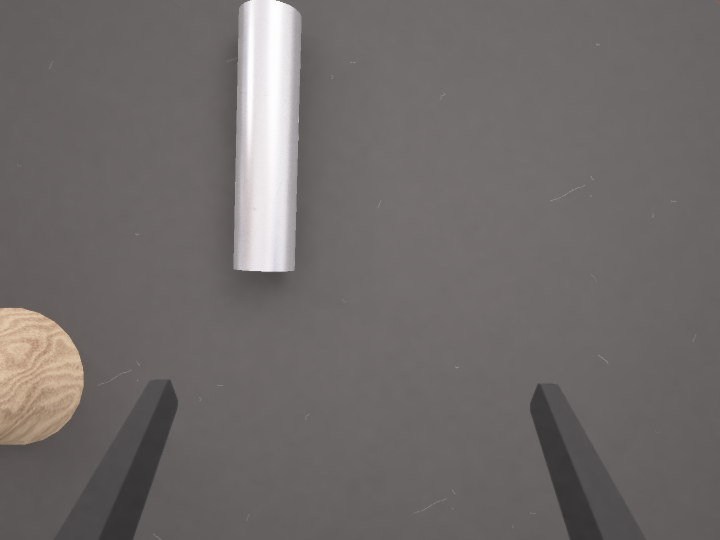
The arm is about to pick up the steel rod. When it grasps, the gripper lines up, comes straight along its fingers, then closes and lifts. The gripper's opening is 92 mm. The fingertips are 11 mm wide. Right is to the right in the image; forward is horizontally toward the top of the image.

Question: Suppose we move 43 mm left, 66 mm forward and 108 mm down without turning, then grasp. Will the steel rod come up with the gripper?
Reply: Yes.

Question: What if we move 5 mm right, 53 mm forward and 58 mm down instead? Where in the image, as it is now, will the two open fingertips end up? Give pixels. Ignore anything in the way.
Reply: (245, 202) and (492, 205)

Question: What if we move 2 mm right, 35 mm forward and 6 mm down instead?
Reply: (187, 252) and (535, 256)

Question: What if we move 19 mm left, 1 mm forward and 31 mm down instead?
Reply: (153, 357) and (439, 360)

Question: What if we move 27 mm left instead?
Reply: (67, 392) and (428, 396)

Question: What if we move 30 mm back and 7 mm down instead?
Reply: (186, 492) and (522, 495)

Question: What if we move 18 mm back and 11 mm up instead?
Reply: (157, 479) and (549, 483)

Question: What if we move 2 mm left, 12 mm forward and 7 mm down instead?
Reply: (178, 337) and (518, 341)

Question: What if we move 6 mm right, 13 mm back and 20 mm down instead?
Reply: (222, 412) and (528, 415)
